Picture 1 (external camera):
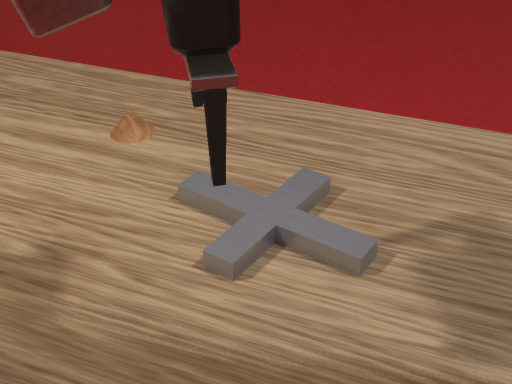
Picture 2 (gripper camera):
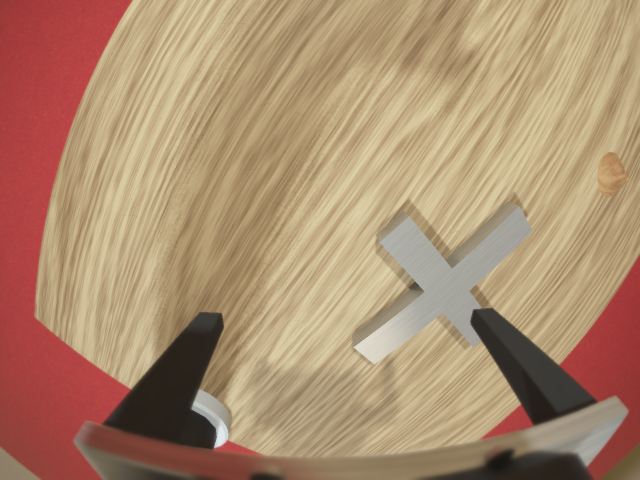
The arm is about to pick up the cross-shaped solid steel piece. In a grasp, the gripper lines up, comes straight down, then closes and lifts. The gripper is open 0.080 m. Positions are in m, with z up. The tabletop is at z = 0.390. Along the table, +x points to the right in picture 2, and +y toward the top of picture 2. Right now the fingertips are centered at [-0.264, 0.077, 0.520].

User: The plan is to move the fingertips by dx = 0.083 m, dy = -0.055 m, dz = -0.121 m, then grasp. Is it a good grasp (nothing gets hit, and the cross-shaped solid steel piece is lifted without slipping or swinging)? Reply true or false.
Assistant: true

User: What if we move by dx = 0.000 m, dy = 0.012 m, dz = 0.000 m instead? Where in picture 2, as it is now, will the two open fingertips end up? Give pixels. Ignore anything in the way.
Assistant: [217, 286] and [478, 284]

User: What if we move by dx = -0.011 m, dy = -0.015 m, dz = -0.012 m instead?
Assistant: [208, 333] and [423, 333]

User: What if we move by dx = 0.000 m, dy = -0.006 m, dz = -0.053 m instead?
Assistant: [254, 268] and [423, 267]

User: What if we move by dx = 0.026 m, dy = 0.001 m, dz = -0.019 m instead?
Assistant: [308, 290] and [507, 284]

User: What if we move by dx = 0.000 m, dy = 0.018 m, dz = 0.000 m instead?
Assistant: [214, 267] and [482, 266]

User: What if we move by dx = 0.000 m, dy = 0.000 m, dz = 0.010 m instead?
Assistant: [214, 338] and [484, 332]

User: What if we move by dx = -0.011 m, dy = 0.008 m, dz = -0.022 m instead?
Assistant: [206, 268] and [424, 268]

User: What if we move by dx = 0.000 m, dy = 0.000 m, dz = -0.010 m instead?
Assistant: [230, 303] and [460, 301]
